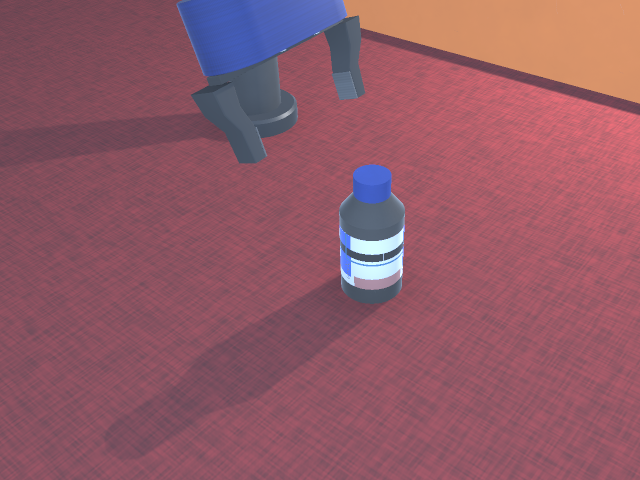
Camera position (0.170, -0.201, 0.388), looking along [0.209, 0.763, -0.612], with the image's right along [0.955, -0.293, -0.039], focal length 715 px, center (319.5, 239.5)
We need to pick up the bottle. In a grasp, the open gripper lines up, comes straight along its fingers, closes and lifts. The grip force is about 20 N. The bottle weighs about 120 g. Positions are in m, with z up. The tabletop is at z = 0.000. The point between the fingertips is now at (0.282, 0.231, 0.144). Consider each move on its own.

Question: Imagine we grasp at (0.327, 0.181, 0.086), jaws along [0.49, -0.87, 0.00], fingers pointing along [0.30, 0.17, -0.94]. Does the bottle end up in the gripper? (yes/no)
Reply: no

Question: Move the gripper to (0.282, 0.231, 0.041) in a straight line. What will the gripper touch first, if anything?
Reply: Nothing

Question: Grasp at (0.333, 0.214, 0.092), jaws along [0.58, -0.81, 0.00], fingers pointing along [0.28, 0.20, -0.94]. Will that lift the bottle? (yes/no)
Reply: yes

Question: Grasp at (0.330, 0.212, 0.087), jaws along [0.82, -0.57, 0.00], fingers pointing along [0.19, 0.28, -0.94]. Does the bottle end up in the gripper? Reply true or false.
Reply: true

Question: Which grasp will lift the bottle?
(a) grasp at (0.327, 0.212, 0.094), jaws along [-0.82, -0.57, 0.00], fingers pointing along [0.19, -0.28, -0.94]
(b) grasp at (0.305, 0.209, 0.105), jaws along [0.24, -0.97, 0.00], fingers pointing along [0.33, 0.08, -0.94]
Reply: (a)
